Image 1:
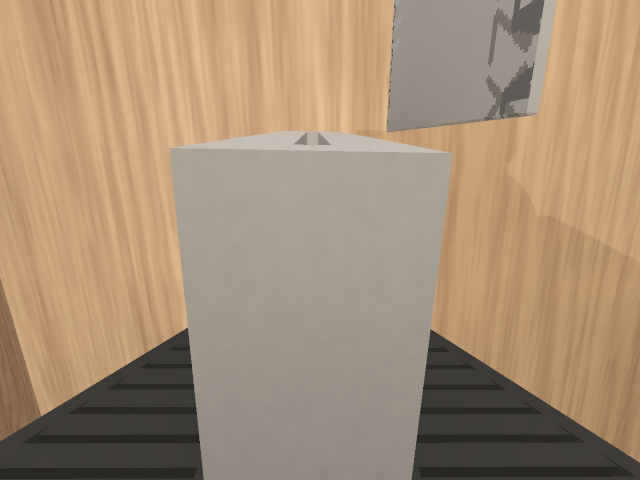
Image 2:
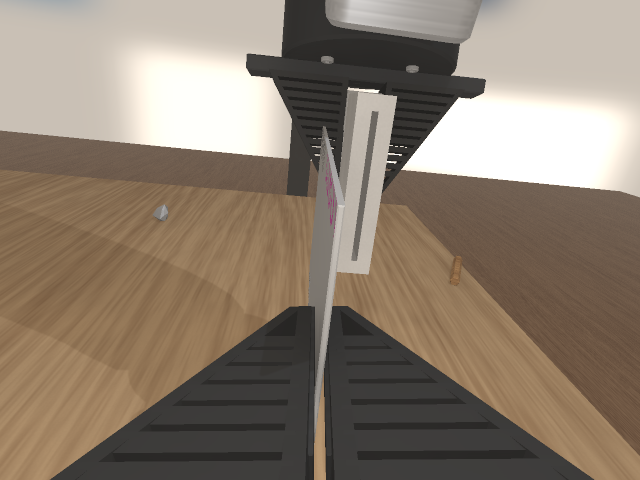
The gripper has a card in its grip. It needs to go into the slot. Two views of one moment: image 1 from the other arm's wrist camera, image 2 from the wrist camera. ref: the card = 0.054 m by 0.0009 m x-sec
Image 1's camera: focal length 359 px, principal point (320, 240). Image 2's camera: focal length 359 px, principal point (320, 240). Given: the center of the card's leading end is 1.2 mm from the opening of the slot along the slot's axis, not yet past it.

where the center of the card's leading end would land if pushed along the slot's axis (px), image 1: (424, 136)
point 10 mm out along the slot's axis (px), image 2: (367, 198)
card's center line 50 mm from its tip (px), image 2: (317, 267)
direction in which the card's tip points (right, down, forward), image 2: [-0.01, -0.40, 0.92]
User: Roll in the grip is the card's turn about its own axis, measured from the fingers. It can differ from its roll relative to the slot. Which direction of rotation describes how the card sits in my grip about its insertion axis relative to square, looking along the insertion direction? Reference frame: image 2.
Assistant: Clockwise
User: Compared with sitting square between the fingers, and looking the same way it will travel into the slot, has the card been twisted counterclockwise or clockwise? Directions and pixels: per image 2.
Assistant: clockwise
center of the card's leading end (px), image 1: (425, 127)
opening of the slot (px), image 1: (312, 134)
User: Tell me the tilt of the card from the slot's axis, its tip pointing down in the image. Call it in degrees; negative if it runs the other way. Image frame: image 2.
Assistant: -2
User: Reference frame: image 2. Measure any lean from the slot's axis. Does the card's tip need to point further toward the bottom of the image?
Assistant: Yes
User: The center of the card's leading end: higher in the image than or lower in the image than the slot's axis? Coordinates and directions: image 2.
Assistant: lower
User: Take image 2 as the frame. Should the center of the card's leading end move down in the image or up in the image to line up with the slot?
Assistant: up
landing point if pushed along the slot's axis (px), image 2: (316, 202)
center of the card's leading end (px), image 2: (316, 203)
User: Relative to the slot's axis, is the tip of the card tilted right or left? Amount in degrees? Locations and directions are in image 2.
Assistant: 0°
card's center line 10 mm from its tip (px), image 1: (431, 53)
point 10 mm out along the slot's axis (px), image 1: (313, 51)
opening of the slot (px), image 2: (363, 191)
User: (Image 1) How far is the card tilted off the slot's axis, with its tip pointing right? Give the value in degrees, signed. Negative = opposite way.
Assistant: 0
